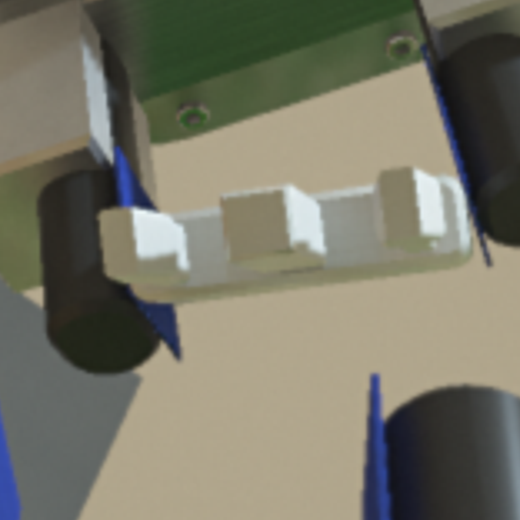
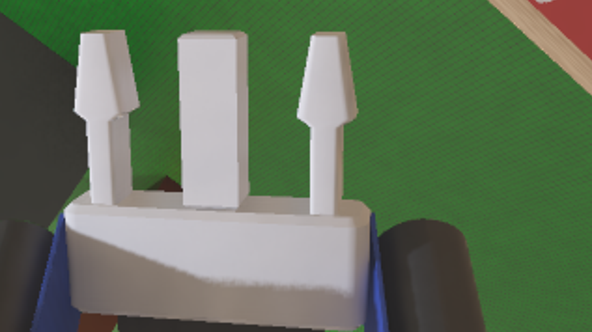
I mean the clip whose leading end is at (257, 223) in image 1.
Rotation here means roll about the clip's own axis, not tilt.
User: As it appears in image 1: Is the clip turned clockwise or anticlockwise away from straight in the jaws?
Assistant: clockwise
